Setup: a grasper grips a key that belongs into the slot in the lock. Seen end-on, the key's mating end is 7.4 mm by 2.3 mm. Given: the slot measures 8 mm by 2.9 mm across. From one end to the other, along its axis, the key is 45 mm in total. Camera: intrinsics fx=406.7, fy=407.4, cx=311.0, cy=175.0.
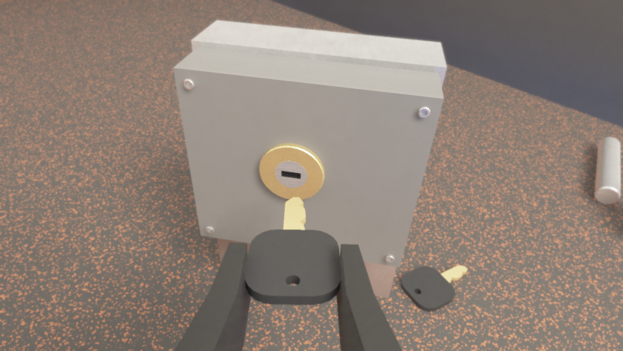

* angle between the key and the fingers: 0°
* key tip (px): (296, 200)
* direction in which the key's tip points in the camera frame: [-0.01, -0.53, 0.85]
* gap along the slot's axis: 20 mm
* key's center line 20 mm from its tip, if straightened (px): (283, 239)
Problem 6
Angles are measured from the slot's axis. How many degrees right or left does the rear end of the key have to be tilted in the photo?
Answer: 9° left.
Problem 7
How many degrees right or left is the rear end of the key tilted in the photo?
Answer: 9° right.
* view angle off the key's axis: 36°
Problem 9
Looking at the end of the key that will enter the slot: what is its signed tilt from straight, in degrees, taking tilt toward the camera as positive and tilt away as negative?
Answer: -7°
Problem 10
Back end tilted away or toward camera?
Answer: toward
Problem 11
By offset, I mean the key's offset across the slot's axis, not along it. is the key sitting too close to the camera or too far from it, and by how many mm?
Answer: too close to the camera, 6 mm
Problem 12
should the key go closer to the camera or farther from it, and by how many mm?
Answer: farther from the camera, 6 mm
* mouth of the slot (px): (291, 174)
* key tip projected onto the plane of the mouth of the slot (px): (306, 168)
